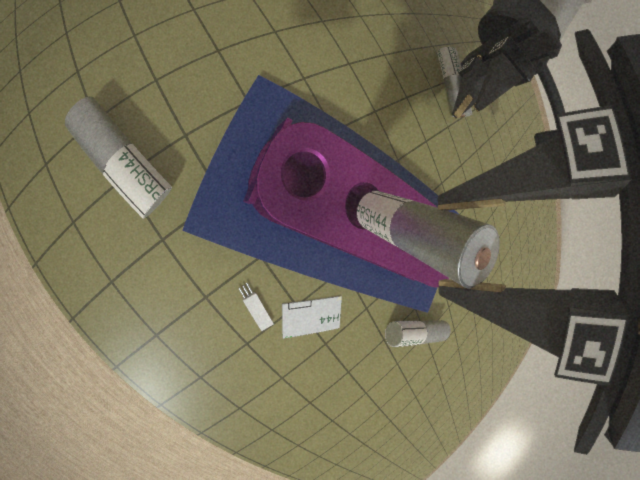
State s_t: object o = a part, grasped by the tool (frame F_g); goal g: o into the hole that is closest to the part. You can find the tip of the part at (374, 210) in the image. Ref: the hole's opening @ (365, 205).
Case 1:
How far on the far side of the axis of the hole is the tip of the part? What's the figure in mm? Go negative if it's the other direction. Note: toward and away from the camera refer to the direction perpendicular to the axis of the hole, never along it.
4.8
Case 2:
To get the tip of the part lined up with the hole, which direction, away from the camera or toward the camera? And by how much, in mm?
Toward, 4.8 mm
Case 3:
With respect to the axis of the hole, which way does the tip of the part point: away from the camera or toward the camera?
Away
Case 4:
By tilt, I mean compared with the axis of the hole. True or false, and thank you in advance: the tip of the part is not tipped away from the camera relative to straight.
False
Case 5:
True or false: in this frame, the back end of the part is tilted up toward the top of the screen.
False
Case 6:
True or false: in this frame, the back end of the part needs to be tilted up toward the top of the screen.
True
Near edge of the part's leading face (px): (356, 209)
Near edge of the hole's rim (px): (347, 204)
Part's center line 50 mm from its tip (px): (440, 238)
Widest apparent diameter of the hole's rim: 41 px
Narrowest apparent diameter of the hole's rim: 33 px
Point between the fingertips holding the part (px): (441, 245)
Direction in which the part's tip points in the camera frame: [-0.30, -0.30, 0.91]
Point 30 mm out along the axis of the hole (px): (406, 207)
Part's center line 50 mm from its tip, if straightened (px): (454, 217)
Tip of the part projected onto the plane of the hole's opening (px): (372, 210)
